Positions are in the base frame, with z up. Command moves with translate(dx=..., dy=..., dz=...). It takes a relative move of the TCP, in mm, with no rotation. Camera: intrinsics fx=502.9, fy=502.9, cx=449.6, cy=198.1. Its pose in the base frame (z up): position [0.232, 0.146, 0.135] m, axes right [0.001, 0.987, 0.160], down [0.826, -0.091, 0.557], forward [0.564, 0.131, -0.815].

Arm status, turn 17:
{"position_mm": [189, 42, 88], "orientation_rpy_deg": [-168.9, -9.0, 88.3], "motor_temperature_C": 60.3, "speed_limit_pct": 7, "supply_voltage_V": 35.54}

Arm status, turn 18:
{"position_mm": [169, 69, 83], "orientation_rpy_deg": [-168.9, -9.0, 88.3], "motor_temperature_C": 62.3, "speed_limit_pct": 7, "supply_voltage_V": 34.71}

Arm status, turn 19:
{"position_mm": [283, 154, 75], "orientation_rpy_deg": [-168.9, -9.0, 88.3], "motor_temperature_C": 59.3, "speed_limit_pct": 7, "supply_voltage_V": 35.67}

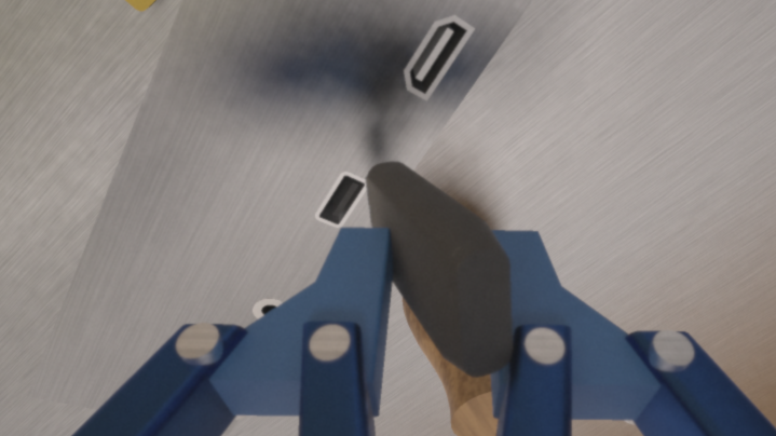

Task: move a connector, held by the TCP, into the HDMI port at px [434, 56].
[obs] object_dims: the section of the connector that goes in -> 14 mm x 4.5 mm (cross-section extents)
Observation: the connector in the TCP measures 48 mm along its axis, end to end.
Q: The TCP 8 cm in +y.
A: translate(dx=0, dy=80, dz=0)
